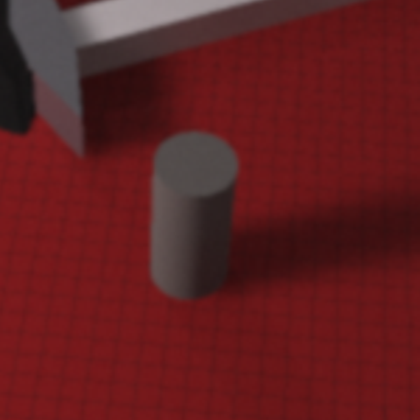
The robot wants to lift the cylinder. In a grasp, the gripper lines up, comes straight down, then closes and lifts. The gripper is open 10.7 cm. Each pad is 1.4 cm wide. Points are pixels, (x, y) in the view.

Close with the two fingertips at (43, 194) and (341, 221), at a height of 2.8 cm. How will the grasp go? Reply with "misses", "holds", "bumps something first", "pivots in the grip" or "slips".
holds
